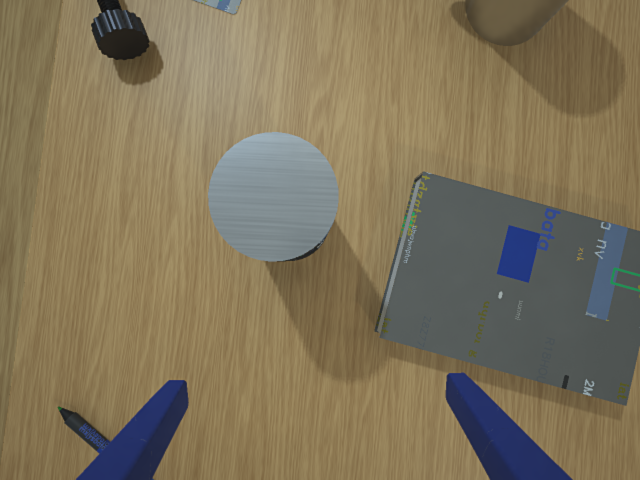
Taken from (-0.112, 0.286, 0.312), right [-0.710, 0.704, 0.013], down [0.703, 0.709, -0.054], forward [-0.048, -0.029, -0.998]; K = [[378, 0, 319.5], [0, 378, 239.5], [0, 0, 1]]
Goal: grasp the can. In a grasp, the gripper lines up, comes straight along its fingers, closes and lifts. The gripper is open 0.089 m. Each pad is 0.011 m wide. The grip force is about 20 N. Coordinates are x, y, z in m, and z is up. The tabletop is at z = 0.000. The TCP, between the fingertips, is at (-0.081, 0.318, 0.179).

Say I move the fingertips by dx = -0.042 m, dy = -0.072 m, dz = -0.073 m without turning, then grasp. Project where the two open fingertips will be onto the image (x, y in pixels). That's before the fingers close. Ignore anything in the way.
(197, 195) and (360, 192)

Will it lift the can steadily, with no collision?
Yes.

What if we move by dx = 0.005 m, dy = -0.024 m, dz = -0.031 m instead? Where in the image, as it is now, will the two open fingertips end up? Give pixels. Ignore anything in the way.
(163, 335) and (372, 330)

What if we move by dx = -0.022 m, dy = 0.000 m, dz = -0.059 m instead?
(258, 320) and (435, 316)
